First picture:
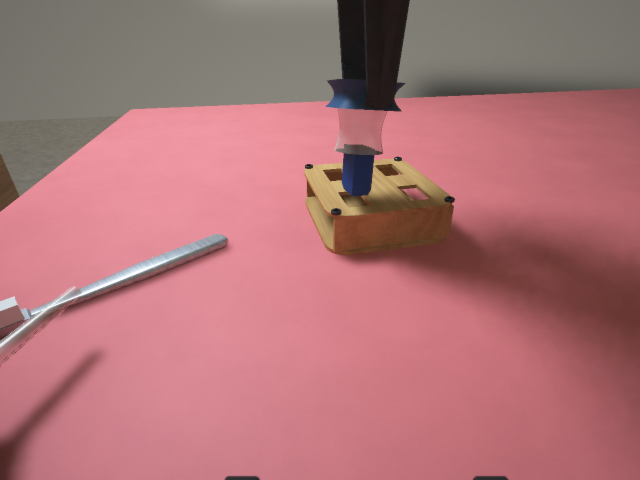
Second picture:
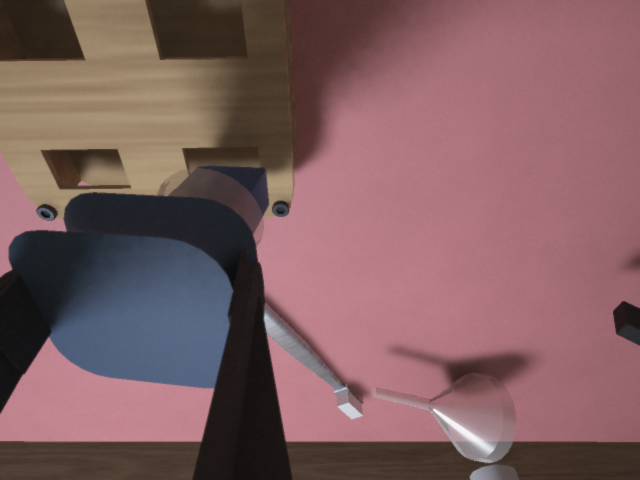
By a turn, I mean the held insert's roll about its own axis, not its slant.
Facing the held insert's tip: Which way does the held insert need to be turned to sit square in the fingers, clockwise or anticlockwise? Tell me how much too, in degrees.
0 degrees
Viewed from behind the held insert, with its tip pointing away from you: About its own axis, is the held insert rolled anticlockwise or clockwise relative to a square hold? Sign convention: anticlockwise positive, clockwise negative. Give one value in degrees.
0
